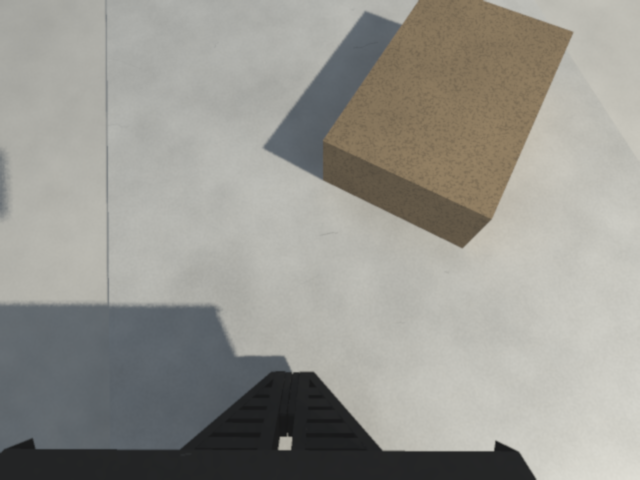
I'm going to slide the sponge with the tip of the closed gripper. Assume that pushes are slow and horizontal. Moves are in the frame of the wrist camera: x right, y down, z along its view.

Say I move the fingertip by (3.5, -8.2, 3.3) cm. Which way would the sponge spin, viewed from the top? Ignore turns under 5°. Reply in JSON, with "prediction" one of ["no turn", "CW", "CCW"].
{"prediction": "CW"}

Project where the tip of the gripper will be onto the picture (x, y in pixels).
(382, 152)

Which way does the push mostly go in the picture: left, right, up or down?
up

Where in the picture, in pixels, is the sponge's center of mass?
(445, 107)
